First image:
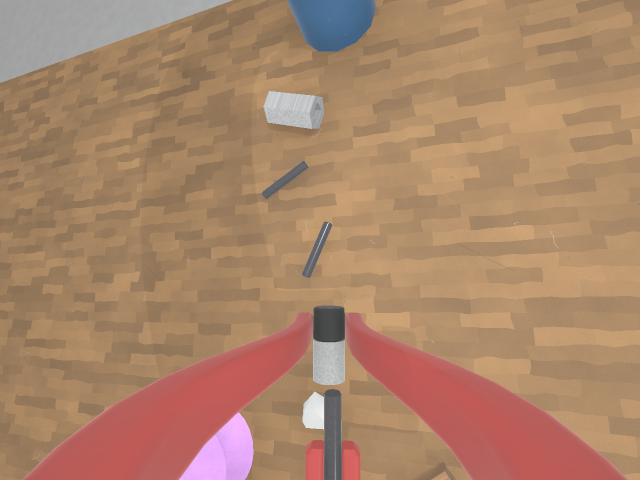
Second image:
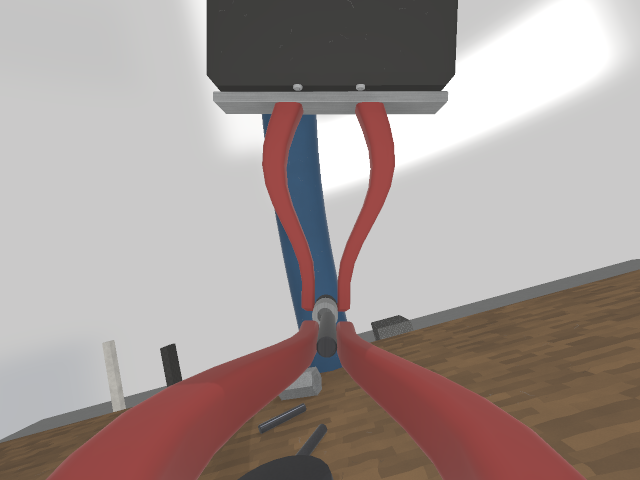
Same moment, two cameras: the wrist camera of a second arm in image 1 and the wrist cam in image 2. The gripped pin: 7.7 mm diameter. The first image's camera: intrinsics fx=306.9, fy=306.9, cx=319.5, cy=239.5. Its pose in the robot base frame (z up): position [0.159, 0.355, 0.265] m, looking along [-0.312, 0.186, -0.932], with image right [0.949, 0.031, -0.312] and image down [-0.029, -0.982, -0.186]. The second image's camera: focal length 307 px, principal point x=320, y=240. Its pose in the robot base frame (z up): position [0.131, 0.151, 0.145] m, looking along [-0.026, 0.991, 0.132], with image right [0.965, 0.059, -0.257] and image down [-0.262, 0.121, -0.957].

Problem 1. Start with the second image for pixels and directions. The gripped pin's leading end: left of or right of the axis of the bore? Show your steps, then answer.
Leading end at x=328, y=319, bore at x=325, y=315
Gap along the axis ≈ 5.5 mm
Pushed straight in, it lands at x=328, y=316
Its miss has a component of 3.1 px right
Scale that way ≈ 1.85 px/mm
Offset = 3.1 / 1.85 = 1.7 mm
Answer: Right
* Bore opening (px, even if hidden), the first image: x=328, y=379
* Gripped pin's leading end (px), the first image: x=332, y=391
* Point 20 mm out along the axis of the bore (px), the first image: x=328, y=427
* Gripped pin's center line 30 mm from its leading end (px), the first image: x=332, y=464
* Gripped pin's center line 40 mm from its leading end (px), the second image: x=327, y=341
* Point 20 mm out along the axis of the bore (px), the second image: x=324, y=324
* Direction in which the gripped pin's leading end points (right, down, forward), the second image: [0.04, 0.04, 1.00]
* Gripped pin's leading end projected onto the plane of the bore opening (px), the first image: x=332, y=378

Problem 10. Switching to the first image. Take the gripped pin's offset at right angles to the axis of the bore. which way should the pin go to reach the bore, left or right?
left
